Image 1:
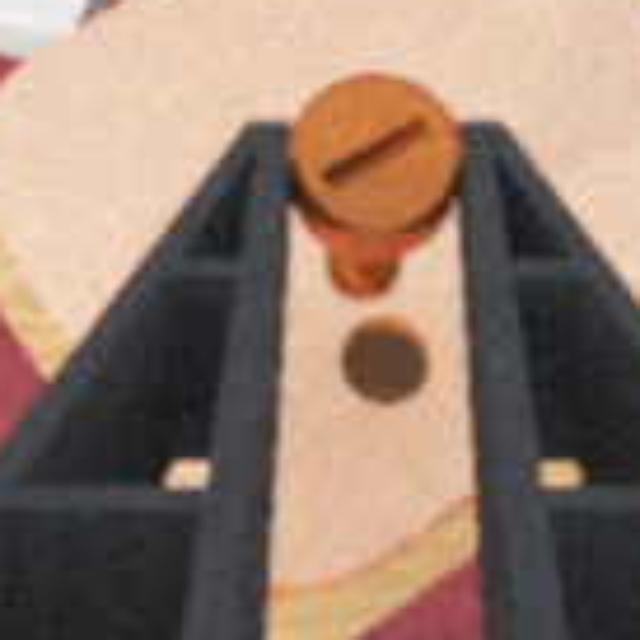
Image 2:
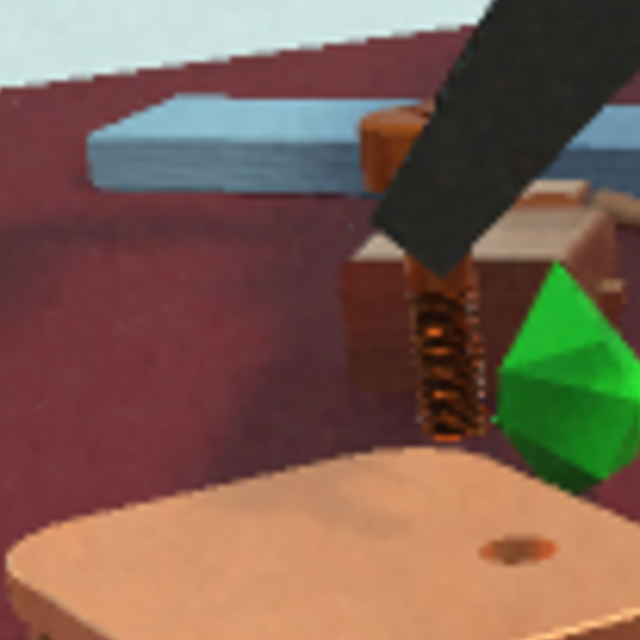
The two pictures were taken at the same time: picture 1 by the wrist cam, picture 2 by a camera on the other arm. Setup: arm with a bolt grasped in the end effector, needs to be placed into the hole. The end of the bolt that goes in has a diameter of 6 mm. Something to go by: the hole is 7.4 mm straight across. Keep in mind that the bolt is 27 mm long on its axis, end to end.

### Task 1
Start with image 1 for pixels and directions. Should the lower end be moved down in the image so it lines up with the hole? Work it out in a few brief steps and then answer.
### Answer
Lower end at (362, 265), hole at (385, 359)
Gap along the axis ≈ 11.8 mm
Pushed straight in, it lands at (361, 304)
Its miss has a component of 55.3 px up in the image
Scale that way ≈ 12.24 px/mm
Offset = 55.3 / 12.24 = 4.5 mm
Final answer: Yes
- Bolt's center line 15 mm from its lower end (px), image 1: (369, 207)
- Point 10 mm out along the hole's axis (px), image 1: (388, 330)
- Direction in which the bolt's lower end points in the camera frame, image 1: [-0.04, 0.32, 0.95]
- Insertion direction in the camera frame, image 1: [-0.01, 0.31, 0.95]
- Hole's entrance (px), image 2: (518, 550)
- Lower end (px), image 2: (455, 431)
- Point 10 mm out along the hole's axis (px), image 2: (509, 443)
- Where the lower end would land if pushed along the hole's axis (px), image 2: (466, 559)
